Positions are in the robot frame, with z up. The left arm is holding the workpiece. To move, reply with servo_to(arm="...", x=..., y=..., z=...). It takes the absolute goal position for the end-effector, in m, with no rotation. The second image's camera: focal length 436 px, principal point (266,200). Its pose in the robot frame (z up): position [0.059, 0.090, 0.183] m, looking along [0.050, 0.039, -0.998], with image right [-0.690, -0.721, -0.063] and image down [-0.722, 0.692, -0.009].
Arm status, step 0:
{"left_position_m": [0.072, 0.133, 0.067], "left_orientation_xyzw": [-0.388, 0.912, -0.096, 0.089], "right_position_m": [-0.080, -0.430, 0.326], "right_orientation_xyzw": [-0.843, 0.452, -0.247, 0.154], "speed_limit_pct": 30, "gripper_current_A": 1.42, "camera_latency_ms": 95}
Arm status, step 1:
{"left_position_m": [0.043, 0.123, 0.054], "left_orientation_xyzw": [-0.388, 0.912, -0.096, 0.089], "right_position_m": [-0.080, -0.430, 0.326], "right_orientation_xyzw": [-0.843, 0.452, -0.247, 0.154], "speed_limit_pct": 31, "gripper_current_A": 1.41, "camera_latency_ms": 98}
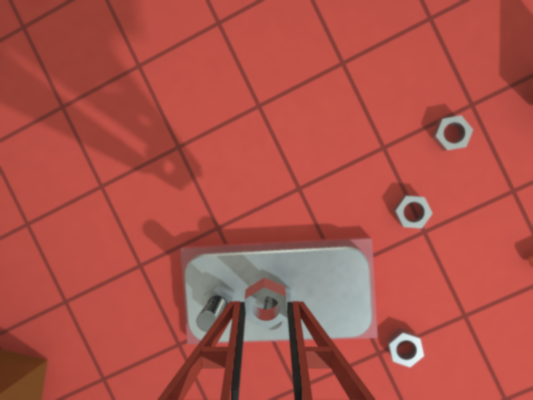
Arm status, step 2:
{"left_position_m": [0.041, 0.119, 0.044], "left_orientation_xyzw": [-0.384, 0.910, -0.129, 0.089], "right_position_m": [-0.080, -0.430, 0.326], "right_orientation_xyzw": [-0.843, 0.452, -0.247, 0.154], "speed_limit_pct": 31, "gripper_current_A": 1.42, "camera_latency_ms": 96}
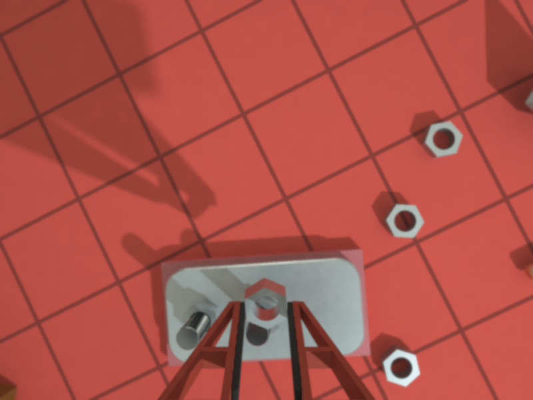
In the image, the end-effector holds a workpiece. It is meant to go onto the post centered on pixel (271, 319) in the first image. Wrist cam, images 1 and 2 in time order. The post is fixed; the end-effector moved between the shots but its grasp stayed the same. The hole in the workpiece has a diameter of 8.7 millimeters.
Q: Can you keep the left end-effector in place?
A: servo_to(arm="left", x=0.041, y=0.119, z=0.044)

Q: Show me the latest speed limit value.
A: 31%
